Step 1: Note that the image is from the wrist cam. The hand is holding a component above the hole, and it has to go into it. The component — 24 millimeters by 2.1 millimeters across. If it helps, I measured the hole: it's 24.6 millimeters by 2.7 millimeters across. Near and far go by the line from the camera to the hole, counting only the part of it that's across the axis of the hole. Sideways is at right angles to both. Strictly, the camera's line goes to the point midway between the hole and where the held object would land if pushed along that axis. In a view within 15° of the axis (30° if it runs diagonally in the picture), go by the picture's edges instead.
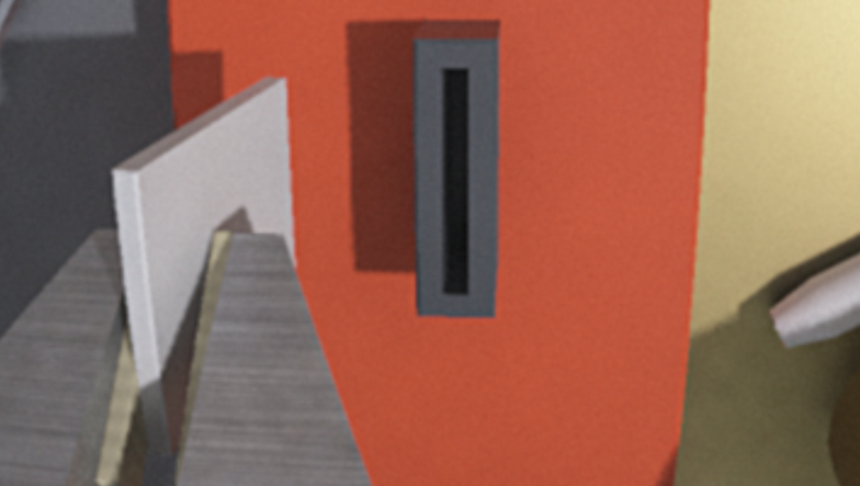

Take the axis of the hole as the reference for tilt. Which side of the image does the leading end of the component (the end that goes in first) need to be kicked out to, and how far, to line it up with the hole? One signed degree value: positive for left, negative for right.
6°
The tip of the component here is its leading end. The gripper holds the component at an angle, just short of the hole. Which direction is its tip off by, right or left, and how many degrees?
Right, 6 degrees
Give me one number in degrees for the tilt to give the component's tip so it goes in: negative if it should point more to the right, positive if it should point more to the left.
+6°
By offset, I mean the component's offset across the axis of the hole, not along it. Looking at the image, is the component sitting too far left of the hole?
Yes
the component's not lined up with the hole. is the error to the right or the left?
to the left
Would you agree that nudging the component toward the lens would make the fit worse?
No
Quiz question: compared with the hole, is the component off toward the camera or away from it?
Away from it
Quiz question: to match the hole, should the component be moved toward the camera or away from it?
Toward it
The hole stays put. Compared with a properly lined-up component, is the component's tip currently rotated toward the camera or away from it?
The tip is rotated 4° toward the camera.
